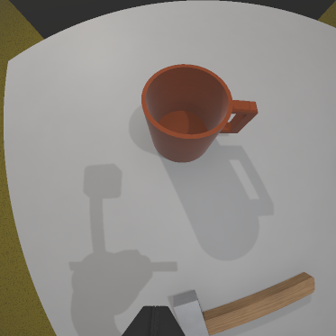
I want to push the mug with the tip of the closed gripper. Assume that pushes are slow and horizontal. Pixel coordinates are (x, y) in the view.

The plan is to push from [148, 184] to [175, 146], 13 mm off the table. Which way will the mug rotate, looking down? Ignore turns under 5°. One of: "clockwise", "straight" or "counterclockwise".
straight
